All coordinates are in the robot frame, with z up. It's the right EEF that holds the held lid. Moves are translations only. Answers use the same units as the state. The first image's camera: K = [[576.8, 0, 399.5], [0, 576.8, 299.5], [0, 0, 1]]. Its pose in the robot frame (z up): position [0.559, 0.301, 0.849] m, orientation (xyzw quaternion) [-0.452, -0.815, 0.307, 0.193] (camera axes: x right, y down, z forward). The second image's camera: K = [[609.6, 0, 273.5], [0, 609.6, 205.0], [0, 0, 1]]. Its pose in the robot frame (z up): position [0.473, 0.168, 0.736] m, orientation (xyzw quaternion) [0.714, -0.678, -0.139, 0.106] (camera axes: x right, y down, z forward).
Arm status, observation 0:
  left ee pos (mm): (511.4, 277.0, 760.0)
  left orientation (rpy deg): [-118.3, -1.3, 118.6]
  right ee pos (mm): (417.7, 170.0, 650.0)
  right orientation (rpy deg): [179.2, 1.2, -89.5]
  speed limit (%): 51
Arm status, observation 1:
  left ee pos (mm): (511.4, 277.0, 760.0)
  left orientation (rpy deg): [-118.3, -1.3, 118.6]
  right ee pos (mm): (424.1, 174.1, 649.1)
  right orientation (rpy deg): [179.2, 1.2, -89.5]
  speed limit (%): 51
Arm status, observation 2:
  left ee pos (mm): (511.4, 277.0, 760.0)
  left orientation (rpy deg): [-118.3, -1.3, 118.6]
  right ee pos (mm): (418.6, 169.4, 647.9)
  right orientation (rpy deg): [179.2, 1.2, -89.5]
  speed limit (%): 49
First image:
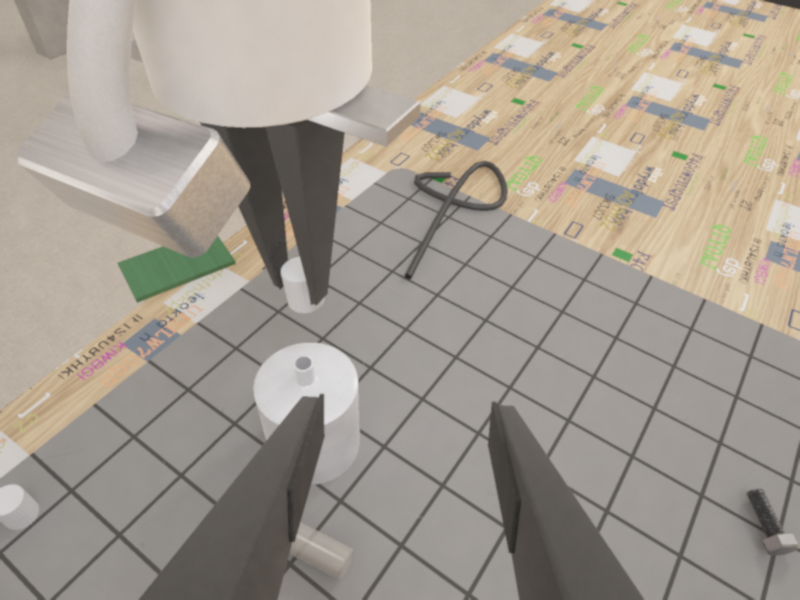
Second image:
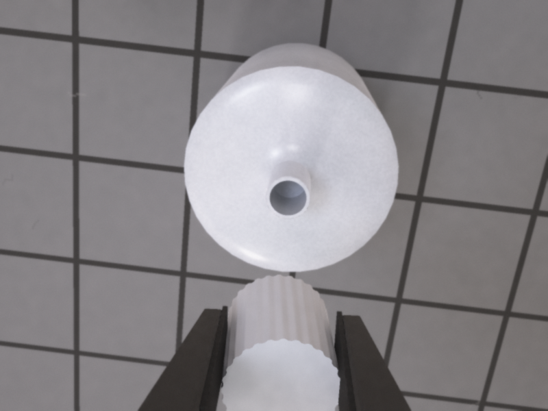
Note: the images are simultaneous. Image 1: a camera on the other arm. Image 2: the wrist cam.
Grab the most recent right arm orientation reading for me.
[179.2, 1.2, -89.5]

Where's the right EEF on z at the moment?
647.9

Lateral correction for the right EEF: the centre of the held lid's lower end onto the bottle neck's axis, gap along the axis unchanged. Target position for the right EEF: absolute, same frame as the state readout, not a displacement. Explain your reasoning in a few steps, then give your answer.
Now at (418.6, 169.4, 647.9)
Move by (8.3, -0.1, 0.0)
x: 418.6 + 8.3 = 426.9
y: 169.4 - 0.1 = 169.3
z: 647.9 + 0.0 = 647.9
Answer: (426.9, 169.3, 647.9)
